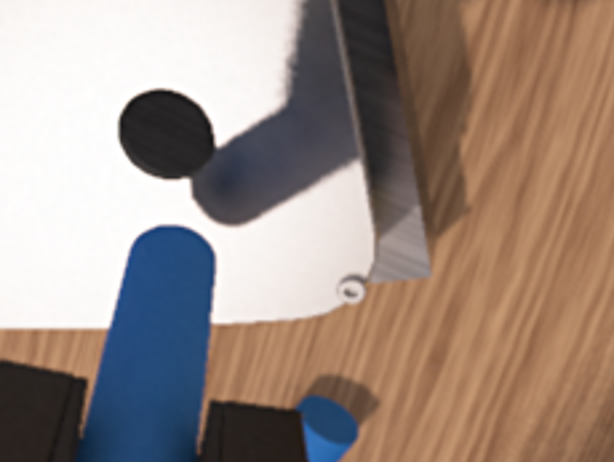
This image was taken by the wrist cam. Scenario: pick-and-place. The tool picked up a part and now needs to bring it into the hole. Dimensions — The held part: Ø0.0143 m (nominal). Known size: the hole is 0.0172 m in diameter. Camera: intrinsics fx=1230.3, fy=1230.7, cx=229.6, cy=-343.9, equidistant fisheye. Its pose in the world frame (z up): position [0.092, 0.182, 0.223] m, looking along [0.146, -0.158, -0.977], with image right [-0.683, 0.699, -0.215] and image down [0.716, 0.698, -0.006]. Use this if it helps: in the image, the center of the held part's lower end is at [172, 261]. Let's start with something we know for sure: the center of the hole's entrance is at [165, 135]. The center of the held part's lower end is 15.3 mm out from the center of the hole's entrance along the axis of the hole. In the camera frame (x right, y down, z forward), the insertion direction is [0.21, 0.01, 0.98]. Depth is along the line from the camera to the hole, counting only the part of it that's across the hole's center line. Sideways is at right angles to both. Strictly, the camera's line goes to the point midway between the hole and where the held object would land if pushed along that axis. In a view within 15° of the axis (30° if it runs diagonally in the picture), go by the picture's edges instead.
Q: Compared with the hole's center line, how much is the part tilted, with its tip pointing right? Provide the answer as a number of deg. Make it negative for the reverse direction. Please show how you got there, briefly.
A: Tip at [172, 261]
50 mm back along its center line: [137, 456]
If it were straight, that would be at [65, 436]
The difference has a component of 69.8 px right
At about 8.22 px/mm, that's 69.8 / 8.22 = 8.5 mm
Its back end leans asin(8.5 / 50) = 10° that way, so its tip points left
Answer: -10
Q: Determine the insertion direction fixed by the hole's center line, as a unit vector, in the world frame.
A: [0.00, 0.00, -1.00]
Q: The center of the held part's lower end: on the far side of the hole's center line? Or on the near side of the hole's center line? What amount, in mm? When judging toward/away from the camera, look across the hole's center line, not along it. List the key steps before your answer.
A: Tip at [172, 261], hole at [165, 135]
Gap along the axis ≈ 15.3 mm
Pushed straight in, it lands at [195, 221]
Its miss has a component of 57.2 px to the far side
Scale that way ≈ 5.21 px/mm
Offset = 57.2 / 5.21 = 11.0 mm
Answer: 11.0 mm to the far side
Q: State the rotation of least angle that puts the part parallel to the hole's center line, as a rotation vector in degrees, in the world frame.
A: [9, 5, 0]
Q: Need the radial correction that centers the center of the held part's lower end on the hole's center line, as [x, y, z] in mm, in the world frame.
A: [-7.6, -14.5, 0.0]
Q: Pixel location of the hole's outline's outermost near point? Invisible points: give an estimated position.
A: [190, 96]
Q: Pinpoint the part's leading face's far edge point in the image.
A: [150, 293]
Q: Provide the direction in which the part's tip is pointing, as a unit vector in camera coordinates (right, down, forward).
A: [0.04, -0.03, 1.00]
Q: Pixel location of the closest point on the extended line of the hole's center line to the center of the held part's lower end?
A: [139, 170]
